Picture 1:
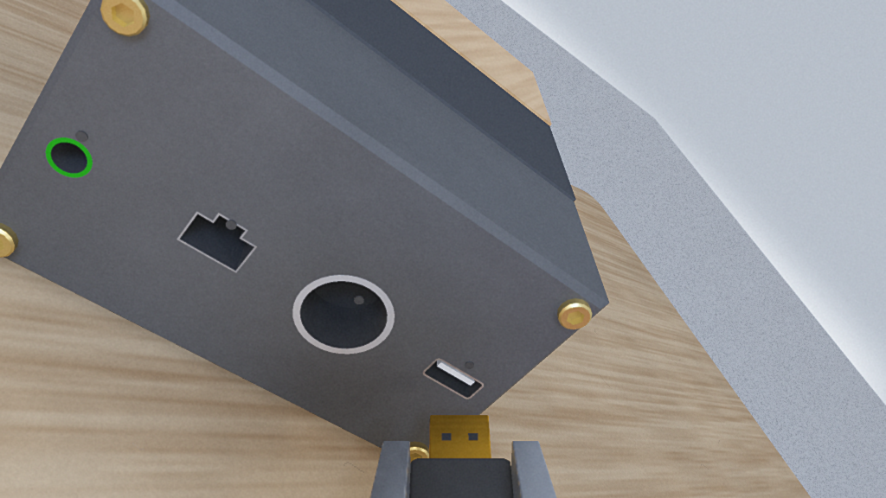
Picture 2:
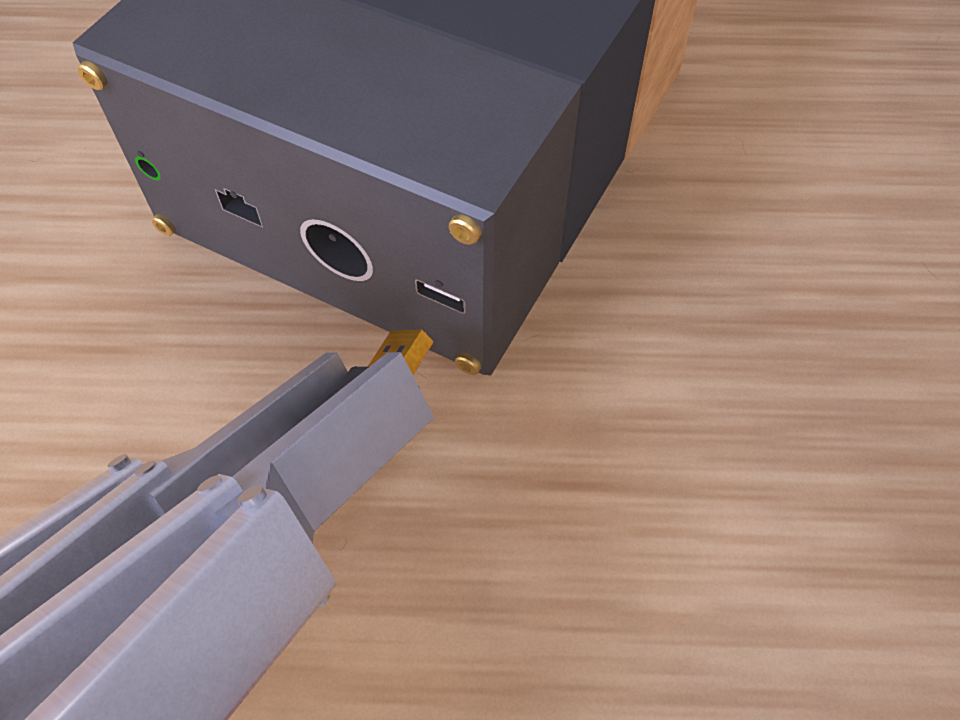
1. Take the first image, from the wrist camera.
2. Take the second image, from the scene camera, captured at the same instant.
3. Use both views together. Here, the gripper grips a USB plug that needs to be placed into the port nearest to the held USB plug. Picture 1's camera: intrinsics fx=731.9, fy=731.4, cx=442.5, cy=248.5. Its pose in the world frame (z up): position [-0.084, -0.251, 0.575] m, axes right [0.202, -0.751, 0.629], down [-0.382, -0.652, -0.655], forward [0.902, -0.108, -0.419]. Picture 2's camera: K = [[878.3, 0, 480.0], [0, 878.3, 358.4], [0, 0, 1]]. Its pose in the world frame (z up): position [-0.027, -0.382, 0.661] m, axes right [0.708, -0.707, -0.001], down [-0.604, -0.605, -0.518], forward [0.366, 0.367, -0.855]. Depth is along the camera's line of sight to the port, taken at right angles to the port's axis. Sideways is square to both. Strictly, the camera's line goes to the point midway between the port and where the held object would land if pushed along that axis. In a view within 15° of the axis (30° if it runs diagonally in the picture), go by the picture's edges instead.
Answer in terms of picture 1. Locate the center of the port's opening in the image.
(453, 379)
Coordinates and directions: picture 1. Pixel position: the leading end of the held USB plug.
(459, 421)
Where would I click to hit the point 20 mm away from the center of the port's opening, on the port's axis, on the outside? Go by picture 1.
(457, 450)
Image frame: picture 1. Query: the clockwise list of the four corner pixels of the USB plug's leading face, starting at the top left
(429, 414), (488, 414), (487, 428), (430, 428)
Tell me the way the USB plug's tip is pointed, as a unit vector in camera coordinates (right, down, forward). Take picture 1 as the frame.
[0.00, -0.60, 0.80]
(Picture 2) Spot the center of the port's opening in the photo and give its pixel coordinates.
(440, 296)
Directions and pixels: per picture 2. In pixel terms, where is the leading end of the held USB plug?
(412, 335)
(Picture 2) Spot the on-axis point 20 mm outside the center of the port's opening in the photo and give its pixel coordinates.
(397, 360)
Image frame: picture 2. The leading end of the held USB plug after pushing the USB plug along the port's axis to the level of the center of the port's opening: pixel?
(440, 294)
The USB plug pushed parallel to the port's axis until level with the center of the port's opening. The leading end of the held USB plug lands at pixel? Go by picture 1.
(456, 376)
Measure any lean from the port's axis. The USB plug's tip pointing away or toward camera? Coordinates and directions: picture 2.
toward
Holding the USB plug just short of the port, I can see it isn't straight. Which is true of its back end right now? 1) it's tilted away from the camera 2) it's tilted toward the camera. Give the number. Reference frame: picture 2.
1
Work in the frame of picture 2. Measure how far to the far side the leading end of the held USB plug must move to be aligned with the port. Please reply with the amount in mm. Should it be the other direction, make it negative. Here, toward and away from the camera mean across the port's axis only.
1
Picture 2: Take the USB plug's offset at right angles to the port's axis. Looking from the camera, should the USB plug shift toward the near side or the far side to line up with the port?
Far side
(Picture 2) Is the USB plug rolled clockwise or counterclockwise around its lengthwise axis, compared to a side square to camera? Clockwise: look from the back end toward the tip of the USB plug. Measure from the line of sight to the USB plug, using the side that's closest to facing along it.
Clockwise
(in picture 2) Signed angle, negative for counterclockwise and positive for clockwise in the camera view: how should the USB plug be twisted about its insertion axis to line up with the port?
39°
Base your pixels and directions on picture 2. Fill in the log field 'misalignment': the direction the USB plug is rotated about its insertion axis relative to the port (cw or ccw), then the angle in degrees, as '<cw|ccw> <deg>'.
ccw 39
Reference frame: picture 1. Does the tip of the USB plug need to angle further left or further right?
Further left
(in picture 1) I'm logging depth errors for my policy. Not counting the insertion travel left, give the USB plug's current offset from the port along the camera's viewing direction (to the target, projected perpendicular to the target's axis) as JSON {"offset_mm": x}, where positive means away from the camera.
{"offset_mm": -1}
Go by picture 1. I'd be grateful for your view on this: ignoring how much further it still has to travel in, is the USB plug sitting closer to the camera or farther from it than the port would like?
closer
